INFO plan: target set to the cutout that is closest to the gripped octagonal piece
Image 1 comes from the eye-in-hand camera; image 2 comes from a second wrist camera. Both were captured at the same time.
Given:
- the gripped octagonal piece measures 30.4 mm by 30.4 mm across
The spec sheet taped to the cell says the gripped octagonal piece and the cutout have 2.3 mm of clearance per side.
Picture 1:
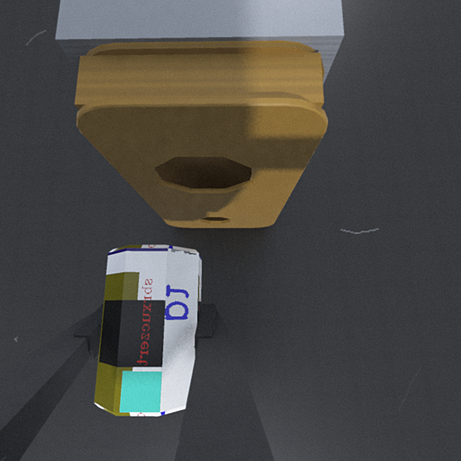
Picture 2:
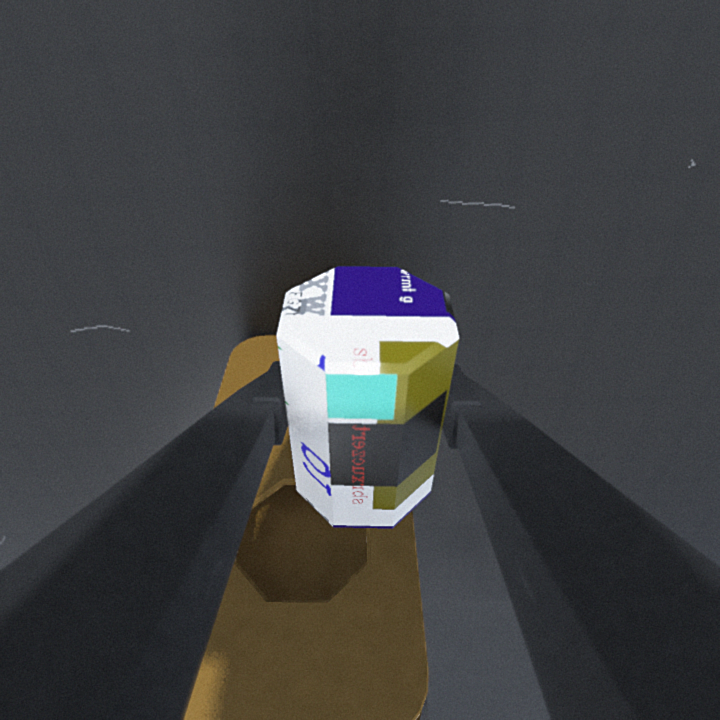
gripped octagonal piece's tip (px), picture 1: (157, 252)
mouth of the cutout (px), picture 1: (204, 177)
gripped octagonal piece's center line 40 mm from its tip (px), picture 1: (150, 374)
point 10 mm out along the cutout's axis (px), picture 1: (204, 203)
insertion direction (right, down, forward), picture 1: [0.01, -0.98, 0.21]
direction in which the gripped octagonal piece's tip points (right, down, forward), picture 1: [0.00, -0.97, 0.24]
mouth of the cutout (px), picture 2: (303, 534)
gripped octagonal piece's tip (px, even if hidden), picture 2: (363, 471)
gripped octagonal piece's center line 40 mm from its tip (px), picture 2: (366, 343)
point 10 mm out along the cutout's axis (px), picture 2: (301, 513)
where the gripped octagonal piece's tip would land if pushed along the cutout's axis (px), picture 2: (361, 535)
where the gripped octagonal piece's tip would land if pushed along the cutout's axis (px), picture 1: (161, 177)
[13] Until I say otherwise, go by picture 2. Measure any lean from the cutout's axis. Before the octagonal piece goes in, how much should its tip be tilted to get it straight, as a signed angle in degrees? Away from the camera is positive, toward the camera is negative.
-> -2.2°
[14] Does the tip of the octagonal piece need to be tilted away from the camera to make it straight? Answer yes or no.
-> no
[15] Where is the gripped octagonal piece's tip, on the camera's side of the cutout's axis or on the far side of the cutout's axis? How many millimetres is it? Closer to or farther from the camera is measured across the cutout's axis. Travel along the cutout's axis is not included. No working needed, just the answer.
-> camera's side, 1.6 mm
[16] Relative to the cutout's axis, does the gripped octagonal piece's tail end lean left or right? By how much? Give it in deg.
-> left, 0.3°
